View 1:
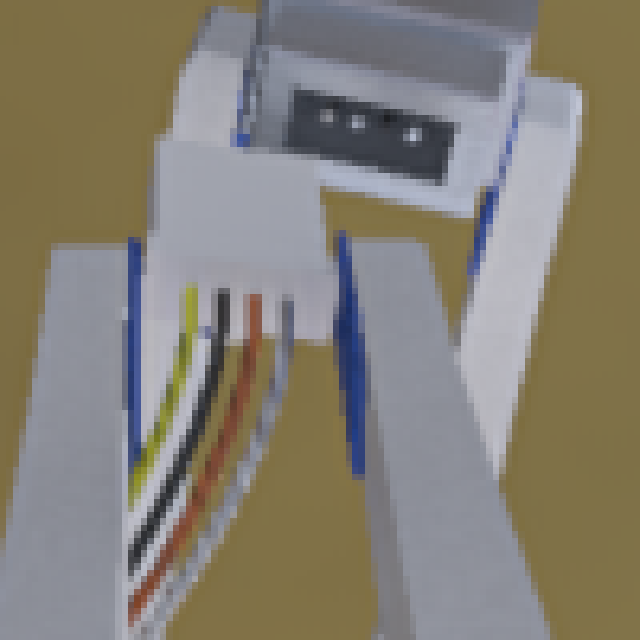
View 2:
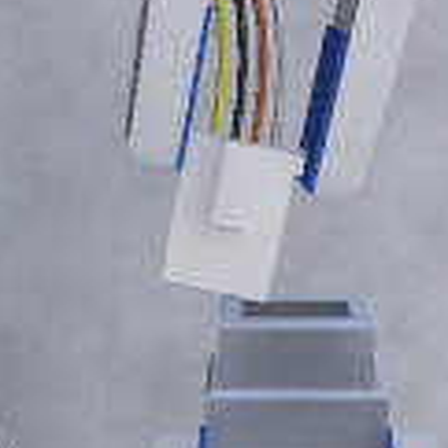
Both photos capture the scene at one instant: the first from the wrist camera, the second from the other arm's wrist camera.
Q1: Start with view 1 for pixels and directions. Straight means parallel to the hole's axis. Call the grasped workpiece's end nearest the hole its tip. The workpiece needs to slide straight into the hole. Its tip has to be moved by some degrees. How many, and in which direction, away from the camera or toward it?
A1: 3.1 degrees, toward the camera.
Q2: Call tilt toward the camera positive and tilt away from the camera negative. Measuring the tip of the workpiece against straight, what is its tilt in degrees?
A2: -3.1°
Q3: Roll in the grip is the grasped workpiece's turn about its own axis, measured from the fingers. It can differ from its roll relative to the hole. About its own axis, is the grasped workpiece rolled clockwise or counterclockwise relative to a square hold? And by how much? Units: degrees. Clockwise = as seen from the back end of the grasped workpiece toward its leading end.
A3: 10.3° clockwise
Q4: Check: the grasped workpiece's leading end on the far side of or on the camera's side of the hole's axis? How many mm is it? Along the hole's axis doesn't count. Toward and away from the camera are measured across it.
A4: 4.0 mm to the far side
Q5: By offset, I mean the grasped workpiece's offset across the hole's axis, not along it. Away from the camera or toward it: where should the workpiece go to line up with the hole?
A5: Toward it
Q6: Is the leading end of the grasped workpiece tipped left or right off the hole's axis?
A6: left
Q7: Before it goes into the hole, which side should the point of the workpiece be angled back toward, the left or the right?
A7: It should be angled back toward the right.
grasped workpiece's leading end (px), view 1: (230, 173)
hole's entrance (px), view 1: (368, 136)
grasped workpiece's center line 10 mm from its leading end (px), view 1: (235, 249)
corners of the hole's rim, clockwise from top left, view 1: (292, 86), (459, 122), (443, 186), (280, 149)
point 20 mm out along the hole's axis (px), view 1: (328, 290)
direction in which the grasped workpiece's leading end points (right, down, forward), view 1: [0.01, -0.50, 0.86]
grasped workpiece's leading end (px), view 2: (214, 287)
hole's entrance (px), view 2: (295, 309)
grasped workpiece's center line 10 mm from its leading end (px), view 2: (233, 195)
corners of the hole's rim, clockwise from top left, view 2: (242, 301), (348, 301), (351, 316), (241, 316)
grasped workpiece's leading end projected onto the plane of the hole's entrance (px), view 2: (214, 319)
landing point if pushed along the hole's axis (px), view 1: (239, 149)
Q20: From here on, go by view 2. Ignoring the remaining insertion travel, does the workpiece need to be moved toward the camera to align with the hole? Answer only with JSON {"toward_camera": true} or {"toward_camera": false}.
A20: {"toward_camera": false}
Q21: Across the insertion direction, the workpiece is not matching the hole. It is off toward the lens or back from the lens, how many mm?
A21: Toward the lens, 3.3 mm.
